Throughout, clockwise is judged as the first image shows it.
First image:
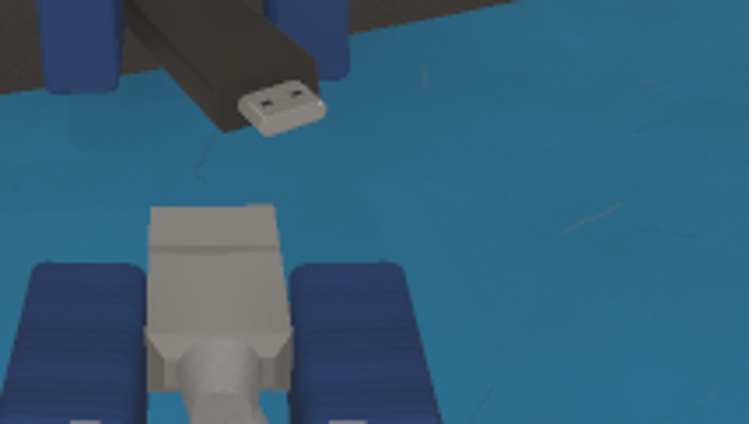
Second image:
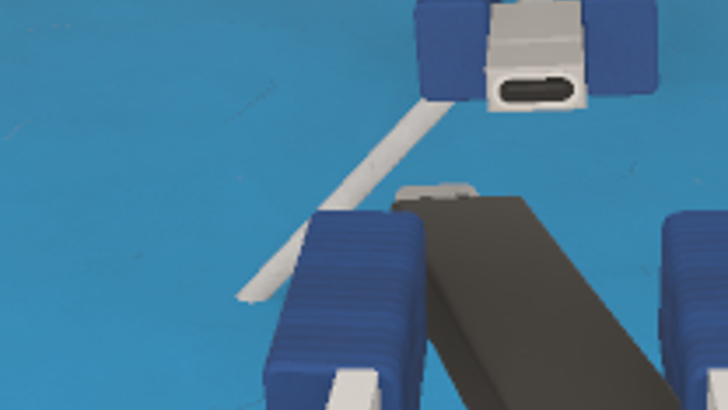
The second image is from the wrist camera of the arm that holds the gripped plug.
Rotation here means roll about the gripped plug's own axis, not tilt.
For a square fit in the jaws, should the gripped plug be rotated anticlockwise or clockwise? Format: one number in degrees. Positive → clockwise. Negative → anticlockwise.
6
